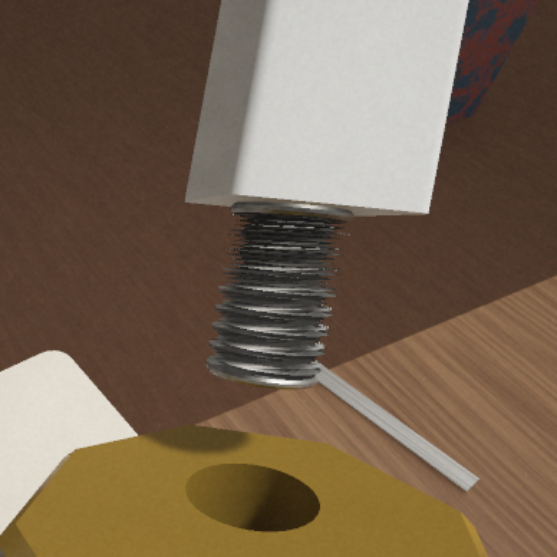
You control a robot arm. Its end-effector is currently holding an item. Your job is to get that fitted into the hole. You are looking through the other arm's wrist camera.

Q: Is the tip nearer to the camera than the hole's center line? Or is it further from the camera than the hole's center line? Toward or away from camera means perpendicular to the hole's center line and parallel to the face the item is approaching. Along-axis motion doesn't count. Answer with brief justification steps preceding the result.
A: Tip at (260, 375), hole at (250, 494)
Gap along the axis ≈ 12.1 mm
Pushed straight in, it lands at (250, 451)
Its miss has a component of 41.9 px further from the camera
Scale that way ≈ 3.3 px/mm
Offset = 41.9 / 3.3 = 12.7 mm
Answer: further
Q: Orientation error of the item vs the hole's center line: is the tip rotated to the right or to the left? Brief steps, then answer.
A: Tip at (260, 375)
30 mm back along its center line: (302, 147)
If it were straight, that would be at (290, 144)
The difference has a component of 13.0 px to the right
At about 8.47 px/mm, that's 13.0 / 8.47 = 1.5 mm
Its rear end leans asin(1.5 / 30) = 3° that way, so its tip points to the left
Answer: left
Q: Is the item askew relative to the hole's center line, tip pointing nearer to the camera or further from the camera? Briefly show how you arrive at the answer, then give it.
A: If it were straight, the item would be seen about 71° from end-on
It's seen about 78° from end-on
Its rear end leans 78 - 71 = 7° further from the camera, so its tip points nearer to the camera
Answer: nearer
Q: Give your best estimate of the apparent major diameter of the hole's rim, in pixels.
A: 136 px
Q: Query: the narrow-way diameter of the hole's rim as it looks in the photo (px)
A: 65 px
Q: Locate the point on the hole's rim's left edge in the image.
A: (185, 483)
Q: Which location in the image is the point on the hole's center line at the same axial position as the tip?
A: (262, 409)
